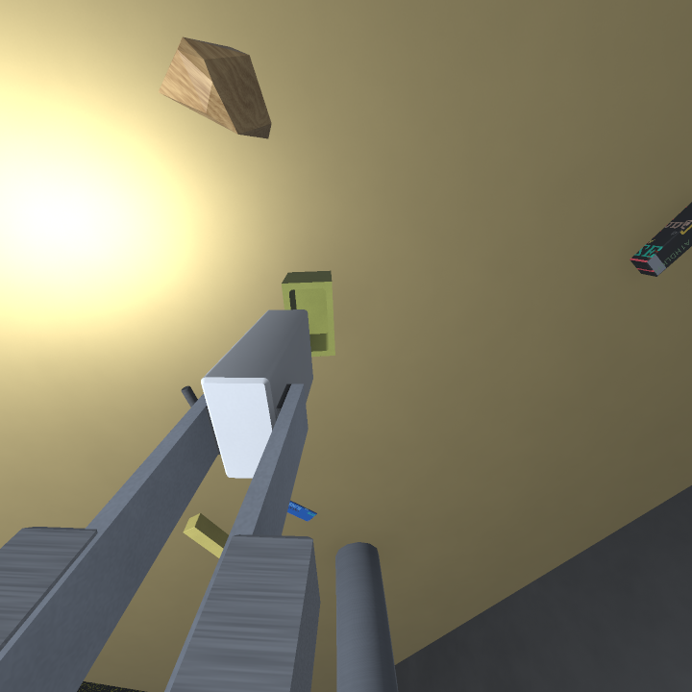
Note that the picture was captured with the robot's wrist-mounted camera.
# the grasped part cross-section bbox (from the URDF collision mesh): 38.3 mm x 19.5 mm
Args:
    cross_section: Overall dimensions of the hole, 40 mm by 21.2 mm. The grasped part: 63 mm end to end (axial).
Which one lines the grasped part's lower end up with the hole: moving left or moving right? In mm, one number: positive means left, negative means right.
-7.2

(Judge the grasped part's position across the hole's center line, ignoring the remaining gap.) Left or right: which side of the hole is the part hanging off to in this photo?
left

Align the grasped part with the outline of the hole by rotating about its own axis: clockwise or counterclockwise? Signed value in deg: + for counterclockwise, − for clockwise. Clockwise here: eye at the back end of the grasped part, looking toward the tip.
0

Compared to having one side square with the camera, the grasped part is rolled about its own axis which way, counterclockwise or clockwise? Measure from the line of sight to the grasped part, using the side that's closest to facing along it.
Counterclockwise
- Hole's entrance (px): (310, 321)
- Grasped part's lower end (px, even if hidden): (291, 346)
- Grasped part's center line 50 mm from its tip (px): (258, 408)
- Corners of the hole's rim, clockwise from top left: (288, 289), (325, 288), (329, 350), (295, 352)
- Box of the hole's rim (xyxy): [288, 288, 329, 352]
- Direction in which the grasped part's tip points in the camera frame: [0.05, -0.42, 0.91]
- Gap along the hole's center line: 34.0 mm
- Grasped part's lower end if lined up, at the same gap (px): (306, 345)
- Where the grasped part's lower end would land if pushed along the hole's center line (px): (297, 322)
